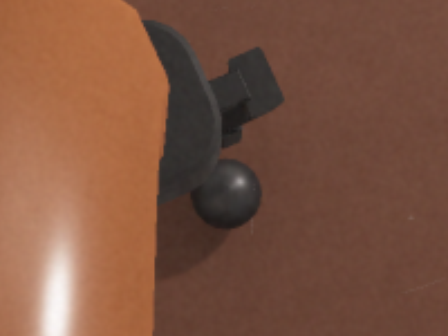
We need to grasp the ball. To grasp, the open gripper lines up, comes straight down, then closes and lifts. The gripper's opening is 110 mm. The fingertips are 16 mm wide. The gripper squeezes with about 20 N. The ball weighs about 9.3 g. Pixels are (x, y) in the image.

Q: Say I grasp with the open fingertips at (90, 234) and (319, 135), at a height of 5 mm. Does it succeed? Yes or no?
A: Yes
